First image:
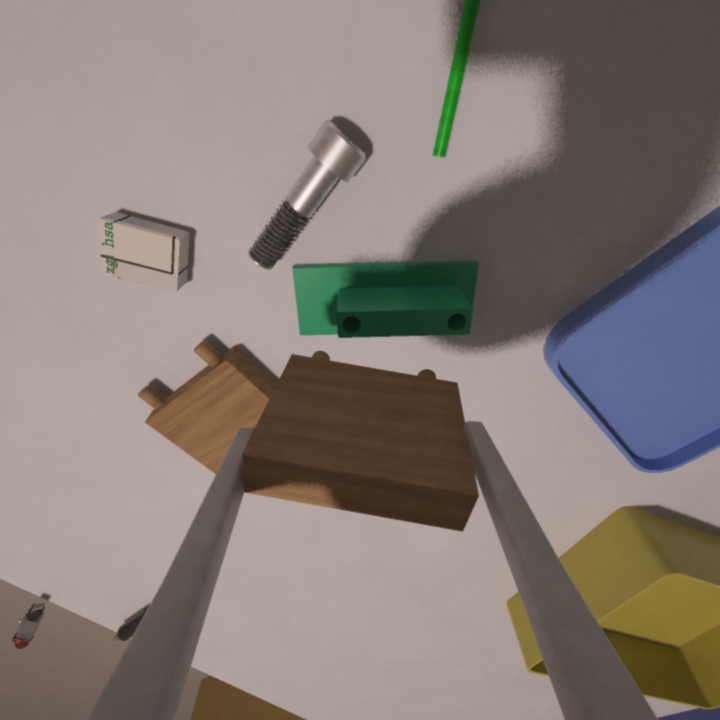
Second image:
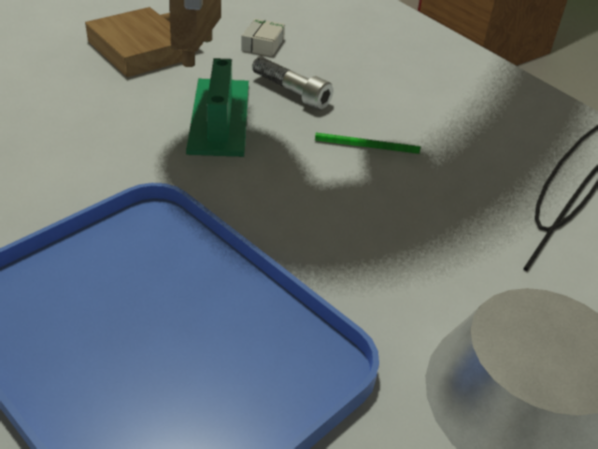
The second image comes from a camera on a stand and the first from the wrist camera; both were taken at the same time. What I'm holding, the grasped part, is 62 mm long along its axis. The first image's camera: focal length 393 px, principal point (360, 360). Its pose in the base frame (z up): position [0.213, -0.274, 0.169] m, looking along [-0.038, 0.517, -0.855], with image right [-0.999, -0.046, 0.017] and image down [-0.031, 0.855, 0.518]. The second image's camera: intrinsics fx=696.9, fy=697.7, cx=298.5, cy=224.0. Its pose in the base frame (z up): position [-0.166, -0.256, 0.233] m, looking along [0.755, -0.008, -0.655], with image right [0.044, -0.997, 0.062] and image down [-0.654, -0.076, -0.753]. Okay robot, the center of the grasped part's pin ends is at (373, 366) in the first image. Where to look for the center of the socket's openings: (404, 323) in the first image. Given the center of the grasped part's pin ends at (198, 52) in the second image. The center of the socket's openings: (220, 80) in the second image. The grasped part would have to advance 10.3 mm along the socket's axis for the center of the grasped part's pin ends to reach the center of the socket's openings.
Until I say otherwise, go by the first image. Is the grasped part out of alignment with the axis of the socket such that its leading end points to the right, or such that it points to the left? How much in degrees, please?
right, 7 degrees

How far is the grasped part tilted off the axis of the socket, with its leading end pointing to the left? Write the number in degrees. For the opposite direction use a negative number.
-7

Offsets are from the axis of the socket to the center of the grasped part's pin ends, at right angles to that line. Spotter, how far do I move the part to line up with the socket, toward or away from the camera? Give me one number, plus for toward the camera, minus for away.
+11.1 mm

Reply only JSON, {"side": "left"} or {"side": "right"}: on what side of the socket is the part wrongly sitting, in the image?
{"side": "left"}

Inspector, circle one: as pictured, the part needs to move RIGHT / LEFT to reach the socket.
Right

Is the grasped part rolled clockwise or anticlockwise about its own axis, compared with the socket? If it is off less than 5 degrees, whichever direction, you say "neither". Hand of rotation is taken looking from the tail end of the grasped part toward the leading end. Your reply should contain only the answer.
clockwise

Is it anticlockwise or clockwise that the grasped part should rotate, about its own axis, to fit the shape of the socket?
anticlockwise

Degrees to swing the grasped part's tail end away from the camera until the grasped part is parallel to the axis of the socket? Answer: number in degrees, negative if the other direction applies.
1

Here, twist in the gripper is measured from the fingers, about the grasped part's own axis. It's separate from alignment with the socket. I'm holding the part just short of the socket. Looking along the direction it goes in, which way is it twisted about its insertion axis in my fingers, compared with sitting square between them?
Clockwise

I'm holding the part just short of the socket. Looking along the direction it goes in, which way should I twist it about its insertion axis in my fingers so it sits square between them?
Counterclockwise
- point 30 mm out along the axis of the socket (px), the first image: (414, 363)
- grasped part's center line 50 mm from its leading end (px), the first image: (360, 461)
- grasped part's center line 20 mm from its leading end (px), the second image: (197, 18)
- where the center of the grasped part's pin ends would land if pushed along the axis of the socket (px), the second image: (198, 68)
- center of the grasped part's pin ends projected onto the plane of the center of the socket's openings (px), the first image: (372, 353)
